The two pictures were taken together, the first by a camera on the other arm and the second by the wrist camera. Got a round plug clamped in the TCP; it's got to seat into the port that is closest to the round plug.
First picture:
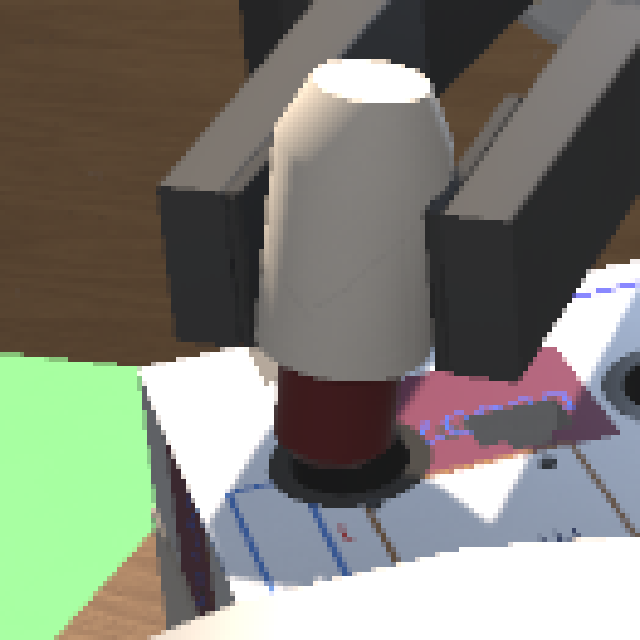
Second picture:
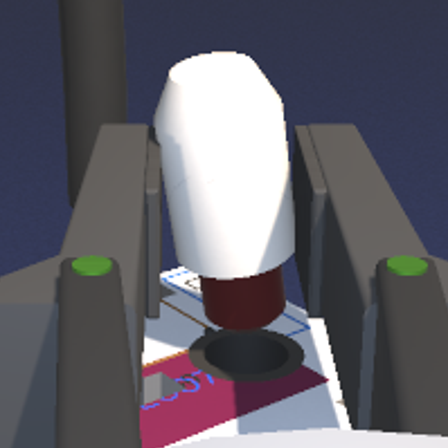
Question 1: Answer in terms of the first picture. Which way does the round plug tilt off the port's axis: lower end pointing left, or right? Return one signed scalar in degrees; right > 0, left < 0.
-10

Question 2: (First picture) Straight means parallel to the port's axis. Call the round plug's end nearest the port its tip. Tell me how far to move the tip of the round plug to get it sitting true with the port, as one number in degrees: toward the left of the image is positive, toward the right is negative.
-10°

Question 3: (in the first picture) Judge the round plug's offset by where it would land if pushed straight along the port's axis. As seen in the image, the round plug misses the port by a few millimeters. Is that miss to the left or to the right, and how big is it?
To the left, 2 mm

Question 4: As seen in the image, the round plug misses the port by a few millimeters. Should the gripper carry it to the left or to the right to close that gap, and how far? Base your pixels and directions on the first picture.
To the right, 2 mm

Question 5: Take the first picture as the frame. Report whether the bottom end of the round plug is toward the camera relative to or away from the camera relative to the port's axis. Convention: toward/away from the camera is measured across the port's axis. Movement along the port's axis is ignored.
toward

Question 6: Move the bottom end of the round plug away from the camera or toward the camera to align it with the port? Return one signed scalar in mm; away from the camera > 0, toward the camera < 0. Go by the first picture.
4

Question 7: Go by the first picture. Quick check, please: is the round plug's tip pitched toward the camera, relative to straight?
Yes

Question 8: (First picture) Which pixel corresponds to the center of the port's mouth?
(349, 460)

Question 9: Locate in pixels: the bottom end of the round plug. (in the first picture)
(331, 448)

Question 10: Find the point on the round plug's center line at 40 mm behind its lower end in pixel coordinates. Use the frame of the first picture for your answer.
(365, 128)

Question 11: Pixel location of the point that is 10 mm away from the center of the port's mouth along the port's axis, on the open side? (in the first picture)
(343, 387)

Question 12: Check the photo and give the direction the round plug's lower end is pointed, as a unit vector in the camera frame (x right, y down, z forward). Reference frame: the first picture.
[-0.10, 0.93, 0.35]

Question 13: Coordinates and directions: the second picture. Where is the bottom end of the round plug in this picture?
(246, 316)

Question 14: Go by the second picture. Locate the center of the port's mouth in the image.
(246, 353)

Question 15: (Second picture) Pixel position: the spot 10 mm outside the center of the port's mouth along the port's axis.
(247, 299)

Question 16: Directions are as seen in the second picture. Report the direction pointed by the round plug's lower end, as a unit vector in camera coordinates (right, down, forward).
[0.14, 0.88, 0.46]

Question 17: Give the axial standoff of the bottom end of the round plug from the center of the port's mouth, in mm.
5 mm

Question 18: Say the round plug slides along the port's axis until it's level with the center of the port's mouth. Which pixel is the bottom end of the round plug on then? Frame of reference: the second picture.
(245, 340)

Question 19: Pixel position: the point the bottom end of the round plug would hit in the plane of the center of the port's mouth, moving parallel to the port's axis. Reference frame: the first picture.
(334, 482)

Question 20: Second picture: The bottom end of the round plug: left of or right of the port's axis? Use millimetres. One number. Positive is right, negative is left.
0
